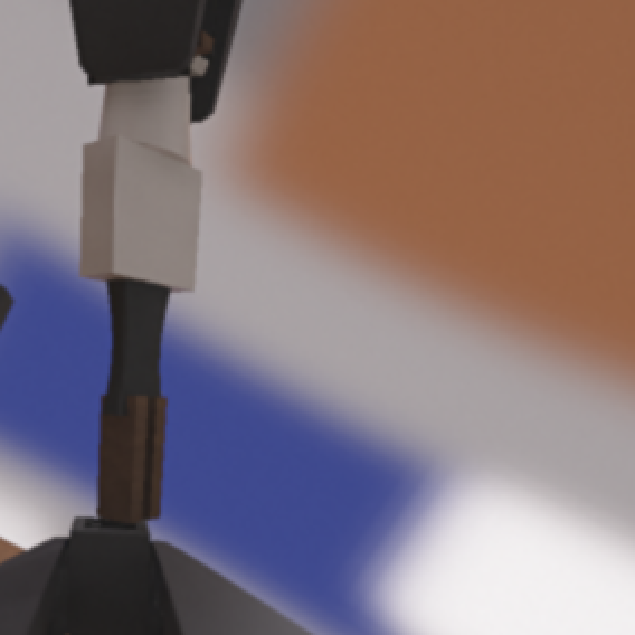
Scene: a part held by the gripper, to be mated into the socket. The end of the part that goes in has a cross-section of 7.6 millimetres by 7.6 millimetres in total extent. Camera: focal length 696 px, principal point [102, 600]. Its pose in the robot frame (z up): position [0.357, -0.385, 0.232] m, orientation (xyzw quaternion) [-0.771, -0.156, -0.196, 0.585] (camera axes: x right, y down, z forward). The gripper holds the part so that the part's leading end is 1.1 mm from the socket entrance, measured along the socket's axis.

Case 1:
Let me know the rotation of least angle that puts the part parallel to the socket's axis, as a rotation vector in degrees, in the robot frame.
[0, 0, 0]
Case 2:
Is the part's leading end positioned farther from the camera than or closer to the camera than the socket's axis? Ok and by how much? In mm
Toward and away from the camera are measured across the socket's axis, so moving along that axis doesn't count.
0.1 mm farther
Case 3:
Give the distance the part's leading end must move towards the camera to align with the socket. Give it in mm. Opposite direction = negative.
0.1
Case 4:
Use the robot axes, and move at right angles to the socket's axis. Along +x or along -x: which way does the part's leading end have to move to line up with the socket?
-x
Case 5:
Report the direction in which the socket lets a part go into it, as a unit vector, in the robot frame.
[0.45, 0.02, -0.89]
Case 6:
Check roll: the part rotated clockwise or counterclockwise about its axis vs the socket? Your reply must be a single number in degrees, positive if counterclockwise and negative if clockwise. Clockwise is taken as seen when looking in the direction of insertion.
-42.4
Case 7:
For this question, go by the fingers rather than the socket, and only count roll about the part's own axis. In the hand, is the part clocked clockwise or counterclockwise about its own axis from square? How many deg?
25.7 degrees clockwise
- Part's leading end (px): [128, 518]
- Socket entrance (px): [110, 523]
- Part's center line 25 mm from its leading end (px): [135, 360]
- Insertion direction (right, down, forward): [-0.04, 0.96, 0.29]
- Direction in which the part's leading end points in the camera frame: [-0.04, 0.96, 0.29]
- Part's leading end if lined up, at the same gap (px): [110, 517]
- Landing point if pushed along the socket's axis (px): [128, 524]
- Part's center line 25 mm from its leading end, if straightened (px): [135, 360]
